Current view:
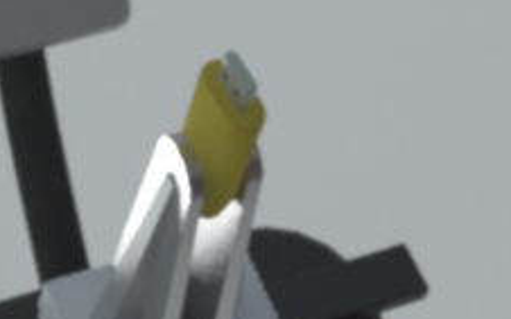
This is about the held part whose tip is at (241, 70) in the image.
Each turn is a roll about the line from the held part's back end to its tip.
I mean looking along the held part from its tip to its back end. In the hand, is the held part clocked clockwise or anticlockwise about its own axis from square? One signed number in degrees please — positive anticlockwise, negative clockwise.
7.3

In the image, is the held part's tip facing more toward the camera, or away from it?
toward
